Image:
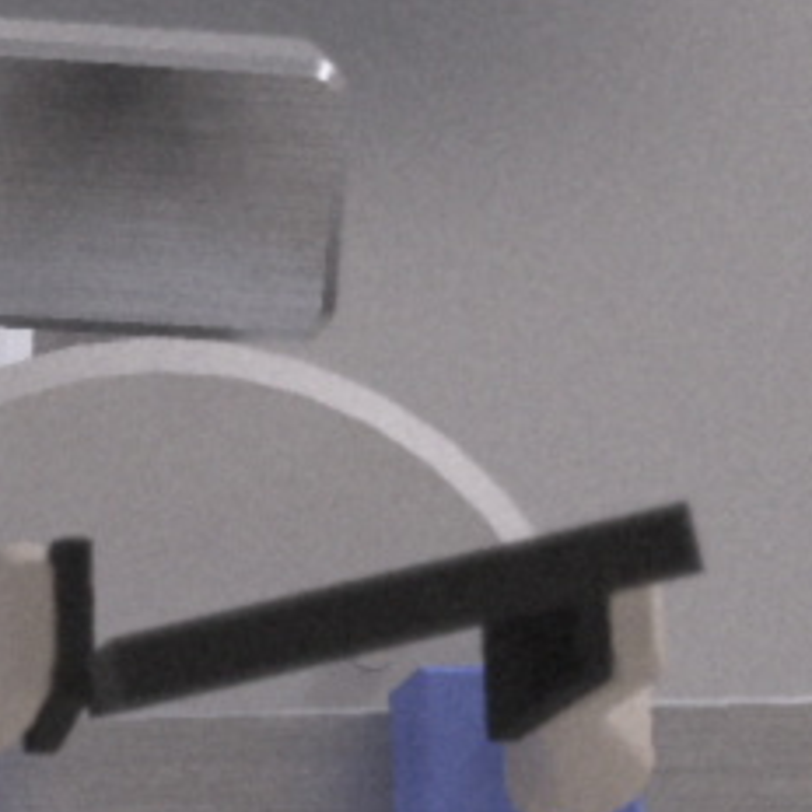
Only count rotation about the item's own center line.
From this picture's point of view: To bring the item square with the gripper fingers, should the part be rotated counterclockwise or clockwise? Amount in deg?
12° clockwise
